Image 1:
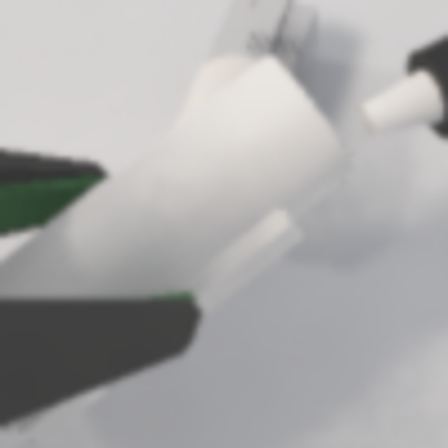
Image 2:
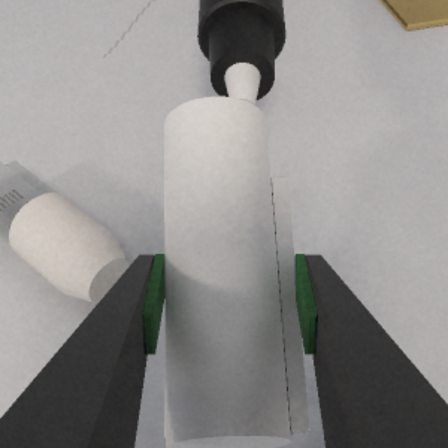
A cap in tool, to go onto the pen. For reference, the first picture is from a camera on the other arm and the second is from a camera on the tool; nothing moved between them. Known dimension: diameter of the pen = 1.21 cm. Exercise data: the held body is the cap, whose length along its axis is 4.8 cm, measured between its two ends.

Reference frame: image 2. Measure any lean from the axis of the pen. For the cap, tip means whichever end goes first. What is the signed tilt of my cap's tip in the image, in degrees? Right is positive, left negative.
-2°
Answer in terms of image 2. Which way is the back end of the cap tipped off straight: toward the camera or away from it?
The back end is tipped away from the camera.
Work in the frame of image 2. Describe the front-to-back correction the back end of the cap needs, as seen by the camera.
Leaning toward the camera
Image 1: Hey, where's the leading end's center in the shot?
(314, 112)
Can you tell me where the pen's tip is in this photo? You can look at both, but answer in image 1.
(366, 122)
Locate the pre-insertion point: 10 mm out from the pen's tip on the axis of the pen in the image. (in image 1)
(287, 155)
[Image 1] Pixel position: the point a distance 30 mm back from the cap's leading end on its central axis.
(100, 277)
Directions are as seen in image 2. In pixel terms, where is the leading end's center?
(215, 123)
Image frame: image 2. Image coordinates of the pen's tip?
(243, 107)
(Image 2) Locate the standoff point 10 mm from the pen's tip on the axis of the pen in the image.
(244, 147)
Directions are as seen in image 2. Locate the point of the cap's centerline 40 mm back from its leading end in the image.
(225, 382)
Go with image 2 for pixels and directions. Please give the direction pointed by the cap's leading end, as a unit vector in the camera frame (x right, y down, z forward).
[-0.04, -0.89, 0.44]
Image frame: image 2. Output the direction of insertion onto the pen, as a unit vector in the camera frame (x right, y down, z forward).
[0.00, -0.69, 0.72]
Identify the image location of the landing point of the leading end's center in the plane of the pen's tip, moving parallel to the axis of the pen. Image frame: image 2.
(215, 107)
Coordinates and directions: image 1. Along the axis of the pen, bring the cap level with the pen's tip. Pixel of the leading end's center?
(347, 98)
